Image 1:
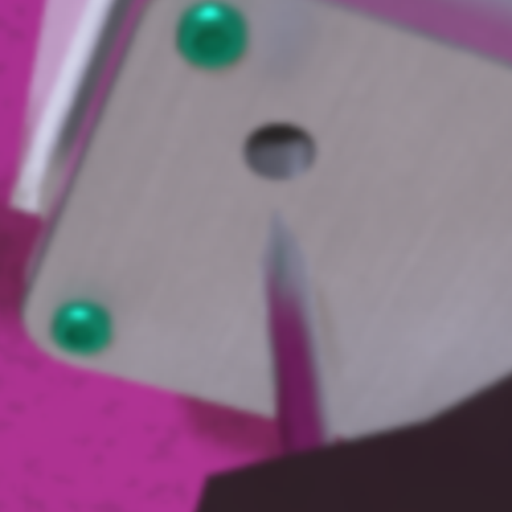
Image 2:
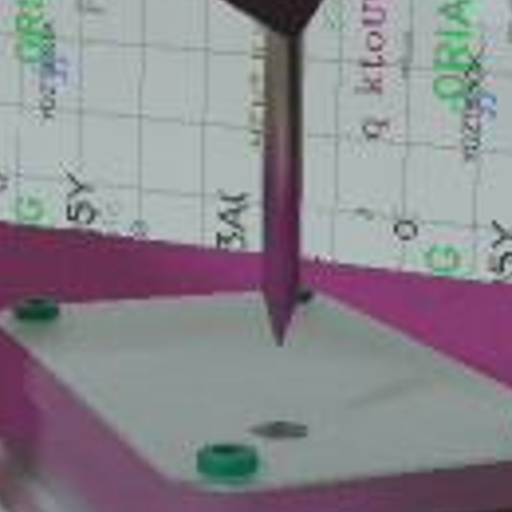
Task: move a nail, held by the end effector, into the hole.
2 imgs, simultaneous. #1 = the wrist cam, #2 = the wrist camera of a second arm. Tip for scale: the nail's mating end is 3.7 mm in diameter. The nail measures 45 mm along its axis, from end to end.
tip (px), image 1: (276, 212)
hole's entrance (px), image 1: (279, 151)
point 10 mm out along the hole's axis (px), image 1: (279, 235)
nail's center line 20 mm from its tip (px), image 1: (303, 421)
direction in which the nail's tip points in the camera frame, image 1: [-0.11, -0.84, 0.53]
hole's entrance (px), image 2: (281, 430)
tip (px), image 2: (279, 346)
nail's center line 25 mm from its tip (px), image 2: (284, 75)
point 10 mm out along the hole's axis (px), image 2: (284, 326)
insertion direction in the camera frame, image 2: [-0.04, 0.99, 0.15]
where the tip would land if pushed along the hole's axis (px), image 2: (277, 432)
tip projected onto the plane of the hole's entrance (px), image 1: (276, 144)
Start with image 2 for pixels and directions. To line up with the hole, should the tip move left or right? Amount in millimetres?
right, 0.4 mm
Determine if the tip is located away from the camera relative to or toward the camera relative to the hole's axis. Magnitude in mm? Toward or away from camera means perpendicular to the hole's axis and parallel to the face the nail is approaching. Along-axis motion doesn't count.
toward, 0.7 mm
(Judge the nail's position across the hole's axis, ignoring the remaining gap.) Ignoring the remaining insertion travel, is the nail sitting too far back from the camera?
No.
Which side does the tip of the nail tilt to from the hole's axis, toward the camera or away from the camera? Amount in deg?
toward, 6.4°
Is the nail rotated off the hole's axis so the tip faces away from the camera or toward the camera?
toward
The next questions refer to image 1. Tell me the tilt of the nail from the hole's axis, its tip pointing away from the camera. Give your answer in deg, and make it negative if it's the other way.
-4.0
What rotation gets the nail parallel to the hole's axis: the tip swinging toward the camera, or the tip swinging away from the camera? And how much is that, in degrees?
away, 4.0°
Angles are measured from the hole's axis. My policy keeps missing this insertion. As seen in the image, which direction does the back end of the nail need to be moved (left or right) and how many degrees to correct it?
Left, 5.1 degrees
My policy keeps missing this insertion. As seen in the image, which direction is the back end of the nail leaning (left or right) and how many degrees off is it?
Right, 5.1 degrees
